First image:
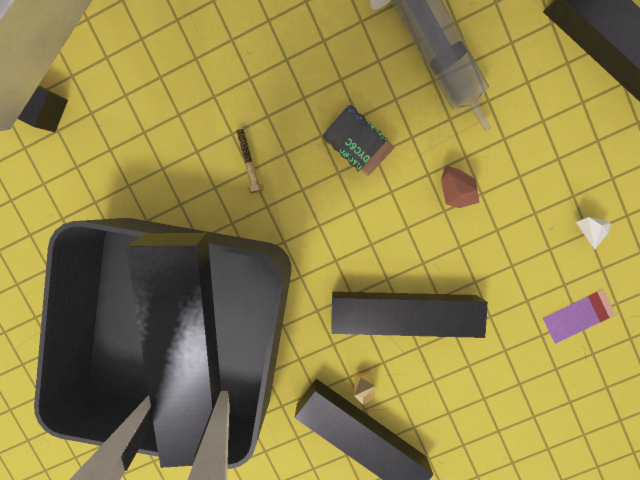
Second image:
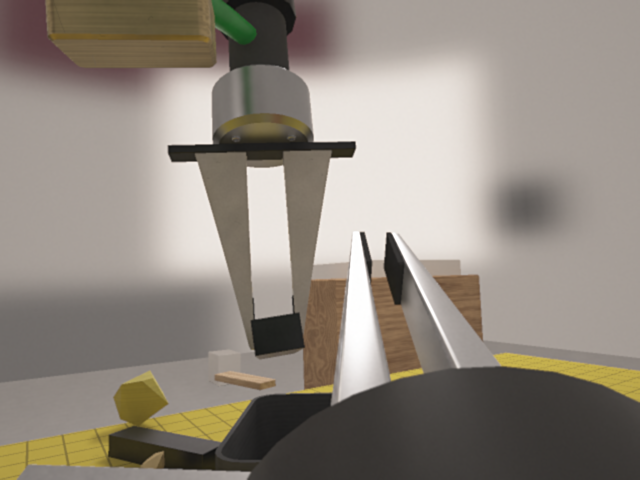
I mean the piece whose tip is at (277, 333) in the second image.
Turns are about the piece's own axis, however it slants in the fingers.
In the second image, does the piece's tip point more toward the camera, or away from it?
Toward

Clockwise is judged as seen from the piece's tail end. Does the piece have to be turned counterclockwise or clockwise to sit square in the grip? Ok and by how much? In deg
4.9 degrees counterclockwise

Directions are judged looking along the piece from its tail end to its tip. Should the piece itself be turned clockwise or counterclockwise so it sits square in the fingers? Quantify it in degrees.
4.9 degrees counterclockwise

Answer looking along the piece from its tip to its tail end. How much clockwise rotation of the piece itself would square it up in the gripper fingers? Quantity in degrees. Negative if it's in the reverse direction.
4.9

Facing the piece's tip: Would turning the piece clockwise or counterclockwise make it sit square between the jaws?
Clockwise
